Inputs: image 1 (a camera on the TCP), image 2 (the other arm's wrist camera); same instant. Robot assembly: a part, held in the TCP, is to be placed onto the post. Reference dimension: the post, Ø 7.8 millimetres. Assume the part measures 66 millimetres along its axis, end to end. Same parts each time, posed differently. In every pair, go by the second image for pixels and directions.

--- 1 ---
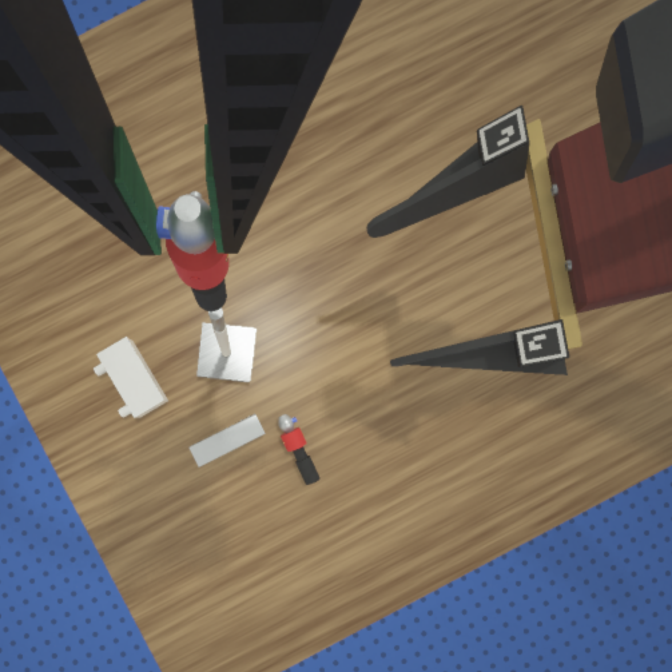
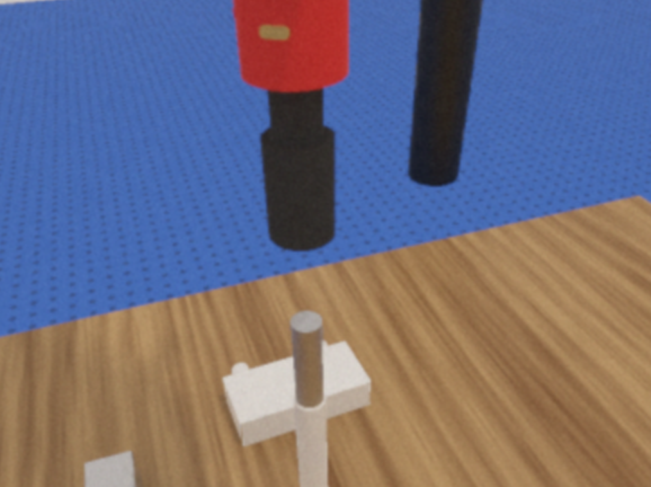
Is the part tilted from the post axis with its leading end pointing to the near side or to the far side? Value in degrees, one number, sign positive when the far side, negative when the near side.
0

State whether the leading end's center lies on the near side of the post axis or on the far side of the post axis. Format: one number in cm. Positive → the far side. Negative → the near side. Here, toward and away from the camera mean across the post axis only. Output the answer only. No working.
0.00

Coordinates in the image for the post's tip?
(306, 321)

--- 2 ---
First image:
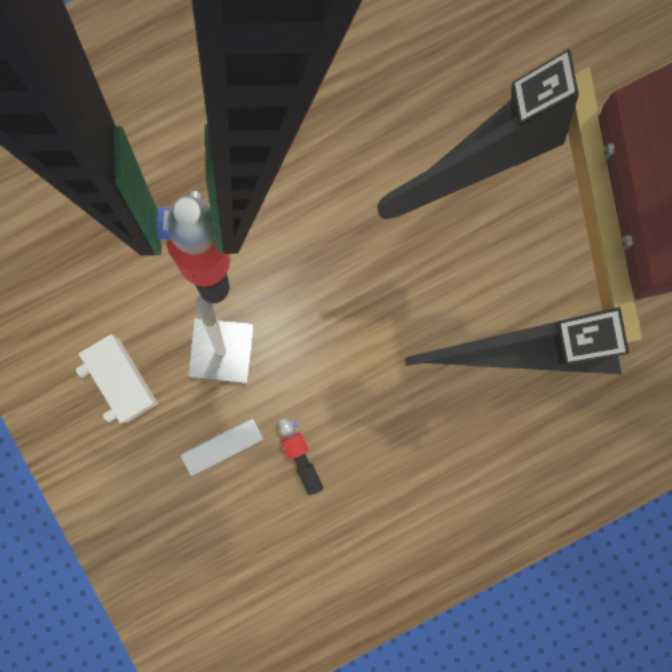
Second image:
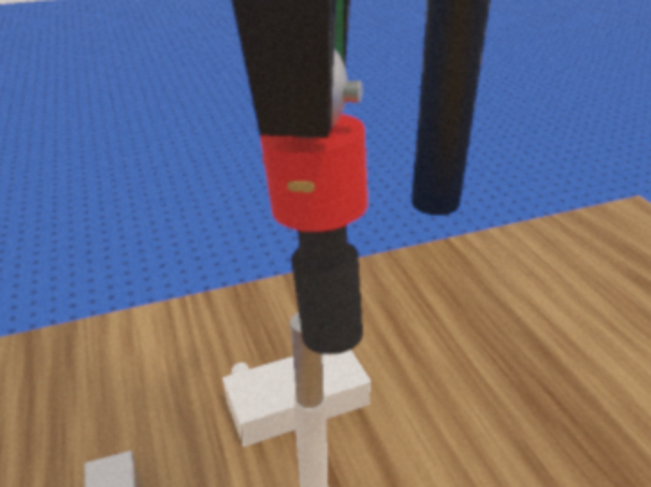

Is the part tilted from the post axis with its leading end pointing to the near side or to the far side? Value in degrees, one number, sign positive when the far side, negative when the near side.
-2

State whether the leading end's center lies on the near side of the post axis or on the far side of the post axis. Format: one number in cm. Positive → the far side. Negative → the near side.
-0.59

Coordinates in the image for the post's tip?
(306, 321)

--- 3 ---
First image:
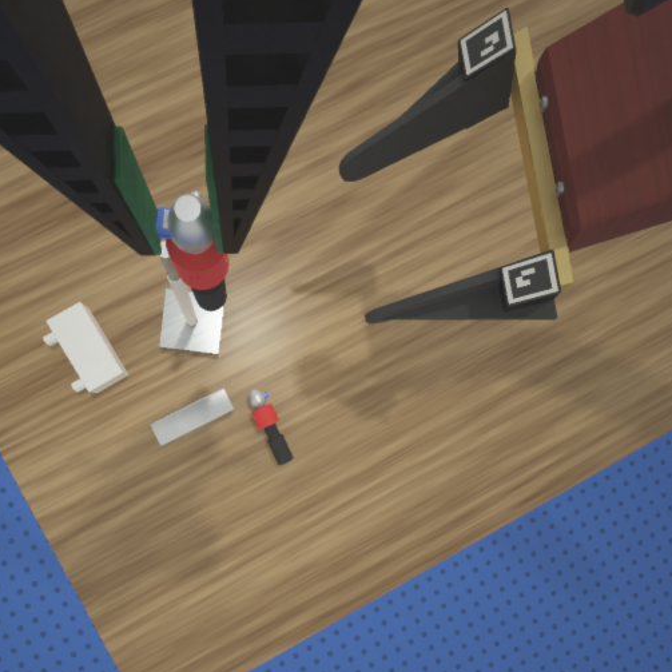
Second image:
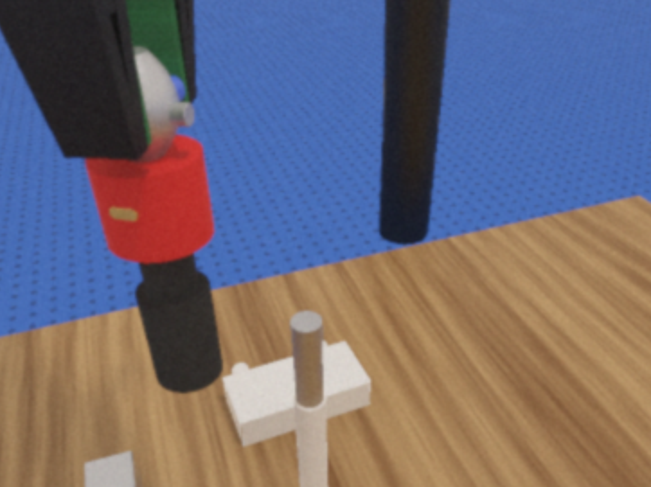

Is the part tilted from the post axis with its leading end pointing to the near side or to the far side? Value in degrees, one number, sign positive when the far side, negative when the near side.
-3

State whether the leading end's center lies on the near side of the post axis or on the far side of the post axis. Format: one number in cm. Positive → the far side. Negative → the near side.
-1.32

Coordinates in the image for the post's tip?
(306, 321)

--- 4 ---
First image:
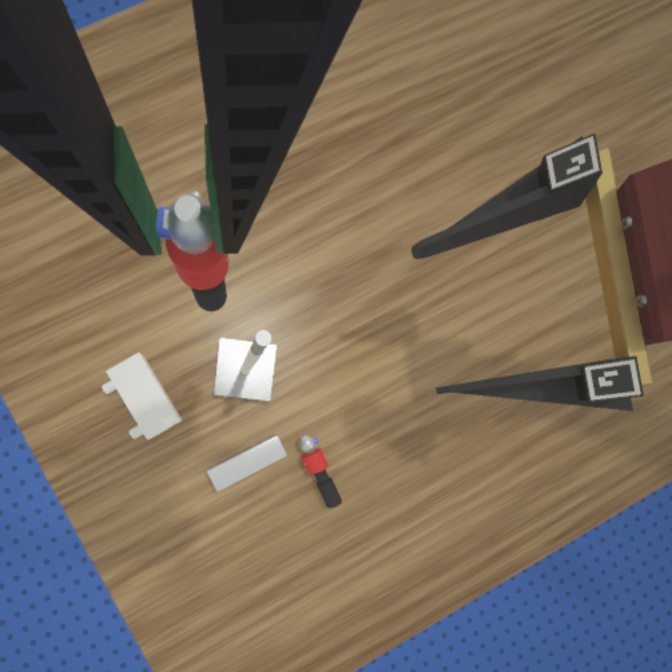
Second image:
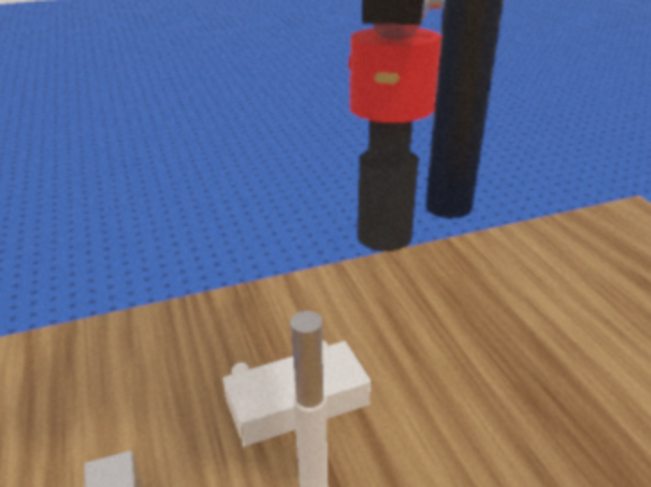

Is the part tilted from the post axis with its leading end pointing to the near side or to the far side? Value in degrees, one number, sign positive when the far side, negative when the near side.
-4

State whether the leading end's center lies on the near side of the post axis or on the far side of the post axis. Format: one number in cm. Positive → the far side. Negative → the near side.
2.36

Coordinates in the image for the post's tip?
(306, 321)

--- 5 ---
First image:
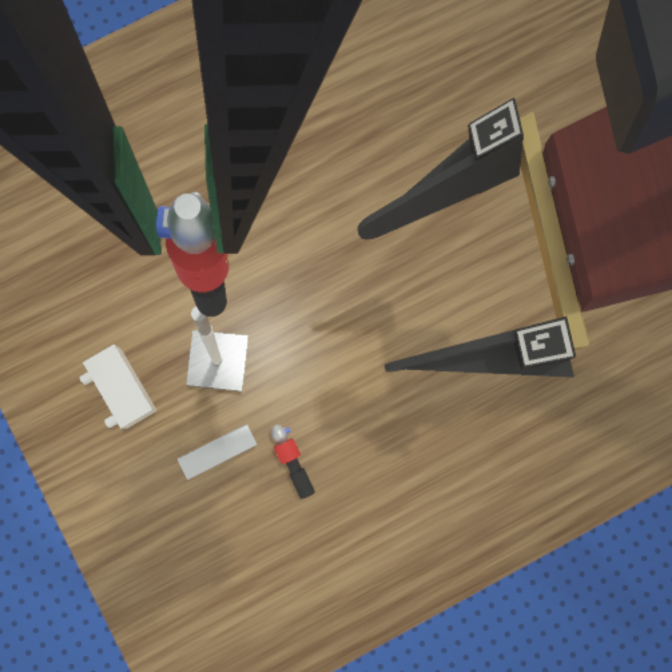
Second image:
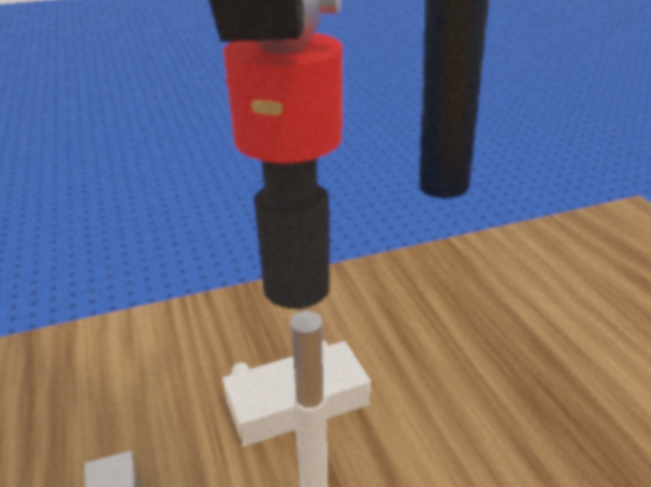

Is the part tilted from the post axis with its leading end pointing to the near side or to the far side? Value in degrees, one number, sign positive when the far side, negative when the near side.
0

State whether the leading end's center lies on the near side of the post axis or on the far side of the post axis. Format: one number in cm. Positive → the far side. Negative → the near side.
-0.77

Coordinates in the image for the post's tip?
(306, 321)
